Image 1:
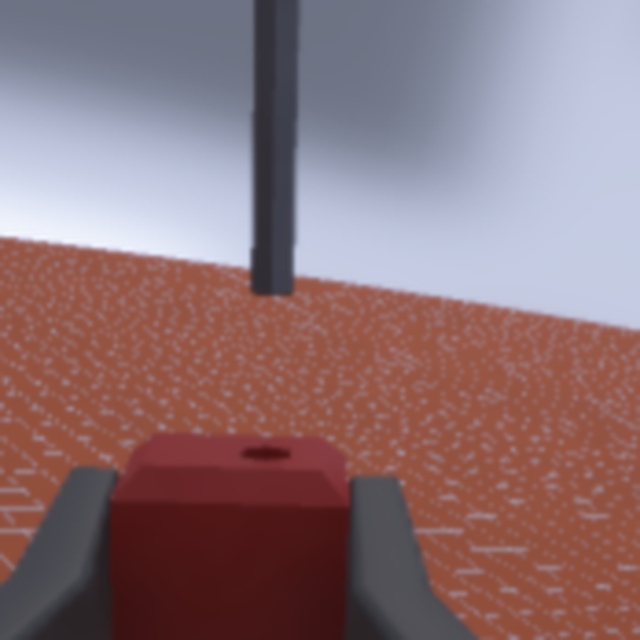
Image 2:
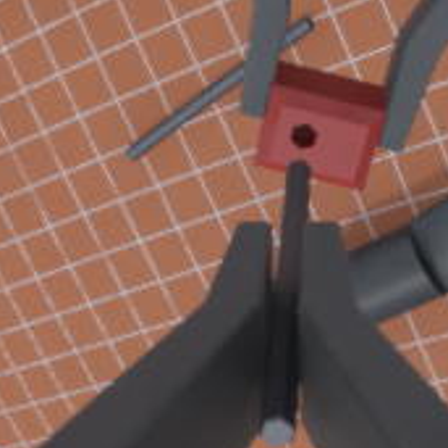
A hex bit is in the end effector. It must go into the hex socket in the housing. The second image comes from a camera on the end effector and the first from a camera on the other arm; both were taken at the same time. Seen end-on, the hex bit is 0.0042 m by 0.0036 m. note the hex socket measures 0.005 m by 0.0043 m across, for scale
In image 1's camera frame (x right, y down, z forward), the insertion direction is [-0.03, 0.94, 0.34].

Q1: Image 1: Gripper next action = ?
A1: It's lined up and straight, so slide it straight in.
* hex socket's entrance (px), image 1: (266, 453)
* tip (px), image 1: (272, 293)
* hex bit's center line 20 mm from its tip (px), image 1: (276, 55)
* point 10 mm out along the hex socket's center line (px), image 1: (268, 340)
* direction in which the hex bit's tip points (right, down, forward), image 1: [-0.02, 0.94, 0.34]
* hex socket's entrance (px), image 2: (303, 136)
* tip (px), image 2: (298, 169)
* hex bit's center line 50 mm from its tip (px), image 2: (284, 343)
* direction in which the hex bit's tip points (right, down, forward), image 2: [-0.01, -0.49, 0.87]
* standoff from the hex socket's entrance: 14.0 mm
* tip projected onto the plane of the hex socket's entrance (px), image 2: (302, 136)
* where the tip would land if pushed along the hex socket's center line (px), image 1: (268, 453)
